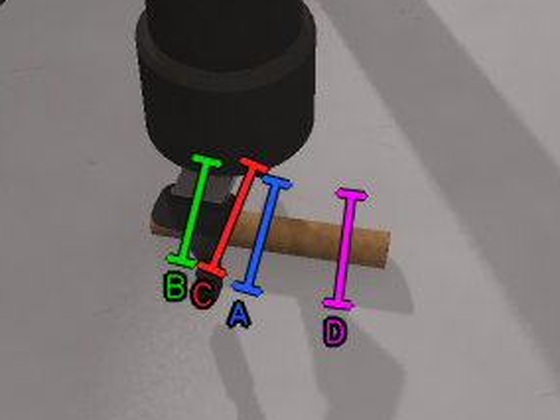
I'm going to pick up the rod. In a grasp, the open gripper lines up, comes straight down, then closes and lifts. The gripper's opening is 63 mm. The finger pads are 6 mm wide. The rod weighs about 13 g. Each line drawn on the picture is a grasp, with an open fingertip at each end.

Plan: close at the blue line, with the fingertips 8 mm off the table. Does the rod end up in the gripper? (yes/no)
yes
